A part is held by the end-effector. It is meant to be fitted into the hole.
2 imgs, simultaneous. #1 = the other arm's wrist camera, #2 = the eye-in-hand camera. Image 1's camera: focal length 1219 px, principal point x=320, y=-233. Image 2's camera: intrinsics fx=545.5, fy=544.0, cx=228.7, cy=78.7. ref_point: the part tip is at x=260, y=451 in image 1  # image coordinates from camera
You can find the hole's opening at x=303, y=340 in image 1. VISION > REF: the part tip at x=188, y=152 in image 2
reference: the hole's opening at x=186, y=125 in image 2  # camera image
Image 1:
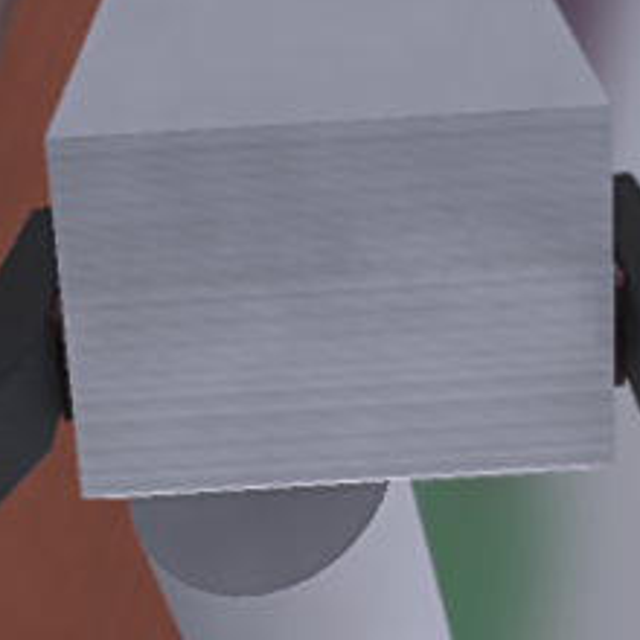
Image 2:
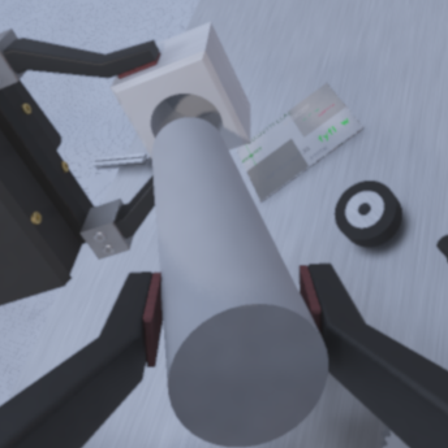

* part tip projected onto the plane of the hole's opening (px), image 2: x=192, y=135
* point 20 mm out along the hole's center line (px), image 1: x=314, y=516
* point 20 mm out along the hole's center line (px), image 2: x=180, y=154
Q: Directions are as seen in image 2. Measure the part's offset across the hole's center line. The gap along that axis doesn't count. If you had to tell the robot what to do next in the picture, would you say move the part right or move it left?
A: I'd say move it left.
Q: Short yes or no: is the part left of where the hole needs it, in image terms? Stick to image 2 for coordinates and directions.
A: No
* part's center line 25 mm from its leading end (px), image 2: x=195, y=177
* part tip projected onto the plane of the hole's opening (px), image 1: x=253, y=343
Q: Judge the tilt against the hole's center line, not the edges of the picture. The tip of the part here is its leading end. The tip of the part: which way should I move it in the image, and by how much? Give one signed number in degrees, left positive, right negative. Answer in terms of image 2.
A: -8.2°
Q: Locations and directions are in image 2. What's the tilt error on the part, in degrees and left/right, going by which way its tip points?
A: 8.2° left
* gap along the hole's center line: 12.1 mm
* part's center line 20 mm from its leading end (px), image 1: x=300, y=566
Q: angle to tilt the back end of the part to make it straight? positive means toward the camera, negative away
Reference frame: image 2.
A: -16.3°
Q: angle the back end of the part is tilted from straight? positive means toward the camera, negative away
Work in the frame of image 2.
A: +16.3°
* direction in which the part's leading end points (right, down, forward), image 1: [-0.19, -0.87, -0.45]
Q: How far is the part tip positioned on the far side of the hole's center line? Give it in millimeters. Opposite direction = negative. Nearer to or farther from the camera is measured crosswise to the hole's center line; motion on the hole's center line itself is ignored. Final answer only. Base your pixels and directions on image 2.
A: 4.0
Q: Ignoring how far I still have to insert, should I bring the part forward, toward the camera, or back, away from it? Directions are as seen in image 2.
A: I should bring it forward.
